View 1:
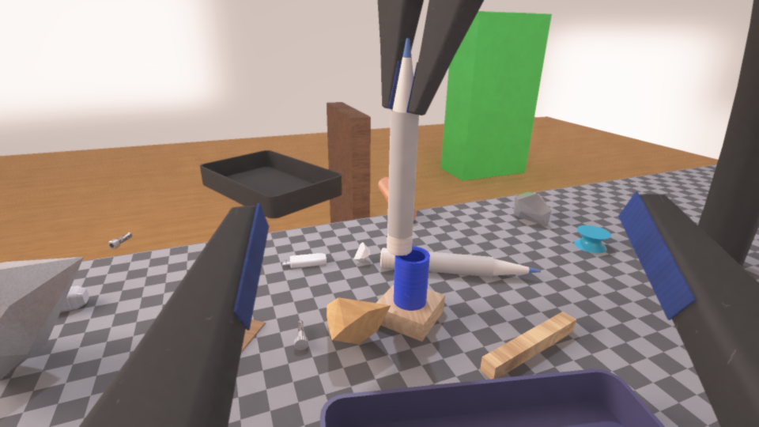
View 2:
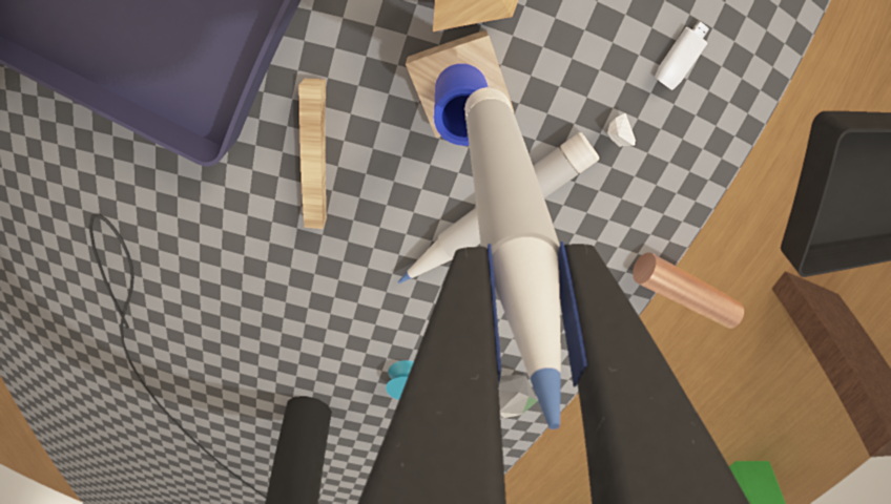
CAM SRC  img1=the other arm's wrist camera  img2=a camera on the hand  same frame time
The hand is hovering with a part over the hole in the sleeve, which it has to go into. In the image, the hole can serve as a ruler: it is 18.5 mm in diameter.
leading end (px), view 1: (399, 250)
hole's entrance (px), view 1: (412, 254)
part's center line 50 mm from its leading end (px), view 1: (401, 185)
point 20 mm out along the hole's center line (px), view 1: (413, 229)
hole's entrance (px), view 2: (464, 117)
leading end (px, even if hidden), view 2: (487, 108)
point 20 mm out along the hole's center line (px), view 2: (466, 137)
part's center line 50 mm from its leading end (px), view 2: (500, 163)
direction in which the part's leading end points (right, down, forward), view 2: [0.00, -0.61, 0.80]
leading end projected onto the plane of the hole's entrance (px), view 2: (487, 107)
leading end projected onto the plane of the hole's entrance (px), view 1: (399, 251)

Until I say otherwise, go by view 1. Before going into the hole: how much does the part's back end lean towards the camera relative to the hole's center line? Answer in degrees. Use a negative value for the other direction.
0

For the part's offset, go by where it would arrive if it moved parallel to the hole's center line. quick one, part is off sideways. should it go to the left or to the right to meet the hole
to the right

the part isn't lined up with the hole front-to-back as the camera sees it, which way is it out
back, away from the camera

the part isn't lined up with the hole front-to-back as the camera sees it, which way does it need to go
forward, toward the camera
